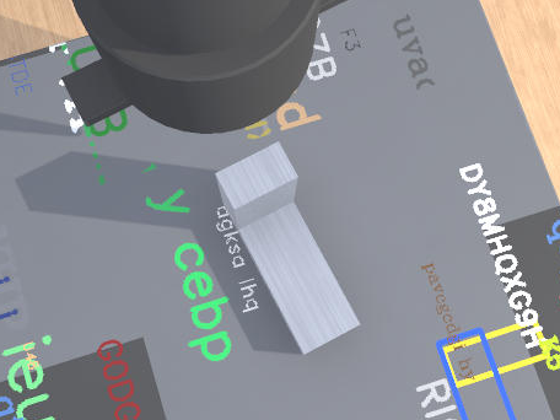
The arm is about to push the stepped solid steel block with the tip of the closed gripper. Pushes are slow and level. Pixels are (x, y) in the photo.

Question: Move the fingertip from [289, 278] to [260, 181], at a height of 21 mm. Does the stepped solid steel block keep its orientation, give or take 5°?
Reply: Yes.
